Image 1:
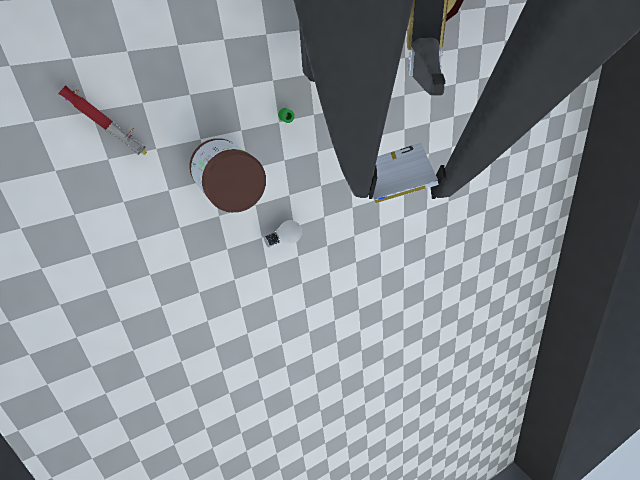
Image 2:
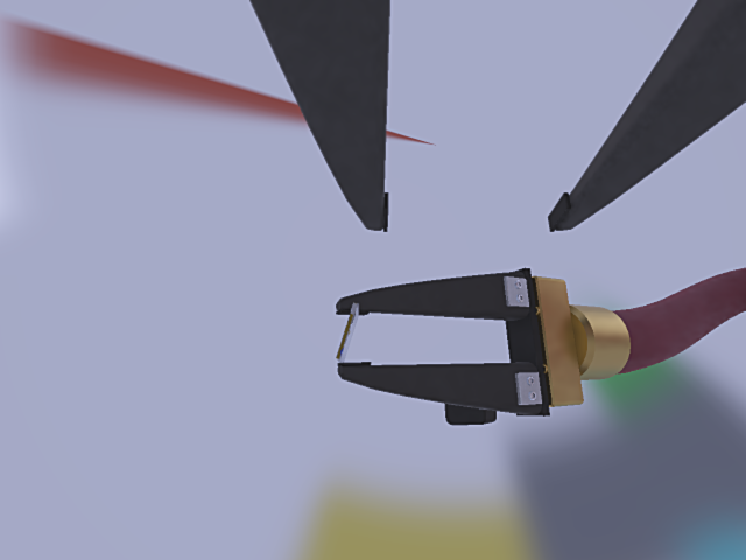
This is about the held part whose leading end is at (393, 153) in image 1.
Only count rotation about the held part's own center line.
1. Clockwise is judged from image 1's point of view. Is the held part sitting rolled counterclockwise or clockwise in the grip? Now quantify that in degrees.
counterclockwise, 20°
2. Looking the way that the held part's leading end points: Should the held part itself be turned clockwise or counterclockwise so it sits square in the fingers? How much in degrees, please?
clockwise, 20°
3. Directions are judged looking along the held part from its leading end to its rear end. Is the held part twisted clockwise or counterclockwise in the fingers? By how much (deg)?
clockwise, 20°
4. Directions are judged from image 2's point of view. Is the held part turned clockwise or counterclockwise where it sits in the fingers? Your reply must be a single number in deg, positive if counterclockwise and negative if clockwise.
-20
